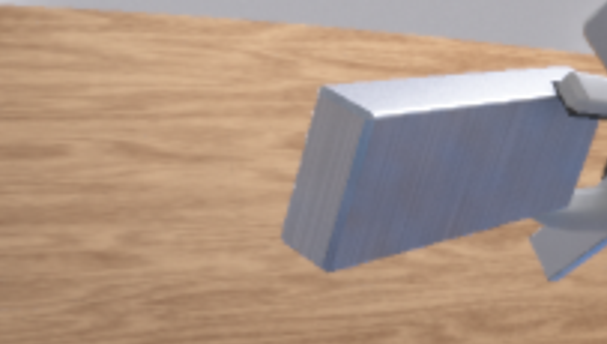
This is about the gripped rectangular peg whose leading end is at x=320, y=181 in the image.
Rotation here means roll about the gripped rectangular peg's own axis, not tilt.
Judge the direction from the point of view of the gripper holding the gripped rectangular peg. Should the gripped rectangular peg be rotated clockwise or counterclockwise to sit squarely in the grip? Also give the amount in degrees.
30° counterclockwise

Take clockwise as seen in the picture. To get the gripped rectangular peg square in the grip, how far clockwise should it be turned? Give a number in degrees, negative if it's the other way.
+30
